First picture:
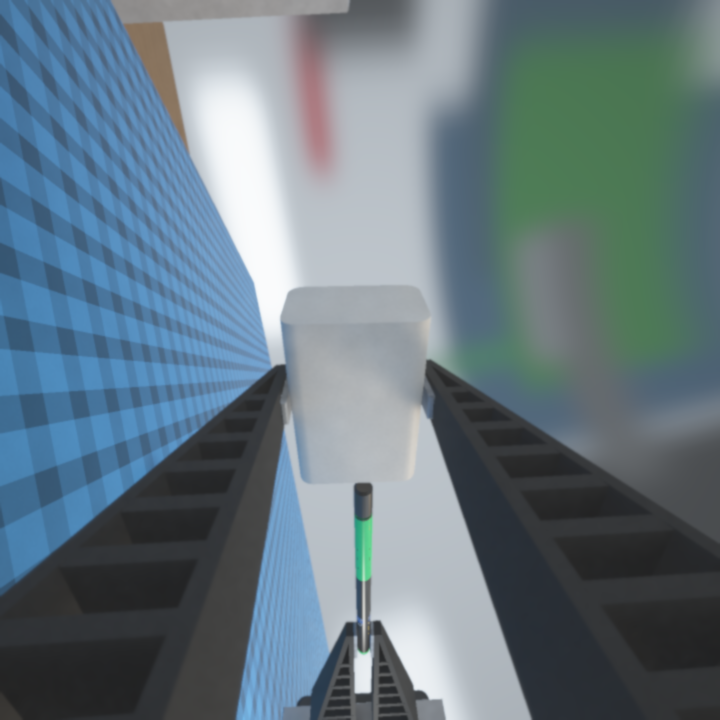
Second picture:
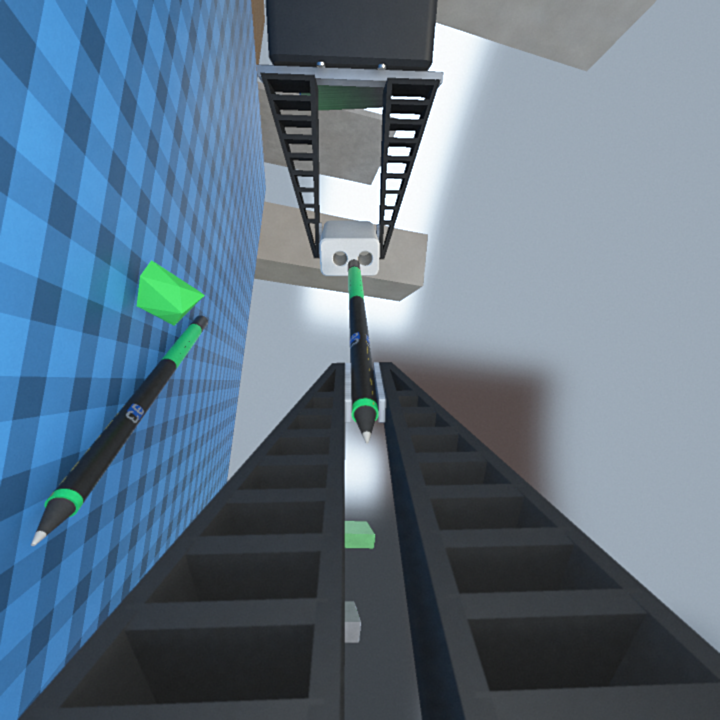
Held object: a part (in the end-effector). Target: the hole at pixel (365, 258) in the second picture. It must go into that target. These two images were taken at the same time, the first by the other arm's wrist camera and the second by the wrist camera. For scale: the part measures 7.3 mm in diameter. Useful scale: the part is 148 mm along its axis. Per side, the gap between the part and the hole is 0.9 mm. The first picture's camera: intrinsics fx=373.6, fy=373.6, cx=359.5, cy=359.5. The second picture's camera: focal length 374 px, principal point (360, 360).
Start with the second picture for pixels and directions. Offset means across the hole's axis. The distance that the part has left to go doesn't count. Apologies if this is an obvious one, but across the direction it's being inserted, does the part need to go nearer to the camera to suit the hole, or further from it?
further
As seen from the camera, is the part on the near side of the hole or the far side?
near
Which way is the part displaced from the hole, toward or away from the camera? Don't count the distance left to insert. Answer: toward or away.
toward
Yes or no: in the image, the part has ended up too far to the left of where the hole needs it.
Yes
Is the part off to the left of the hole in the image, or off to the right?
It's off to the left.
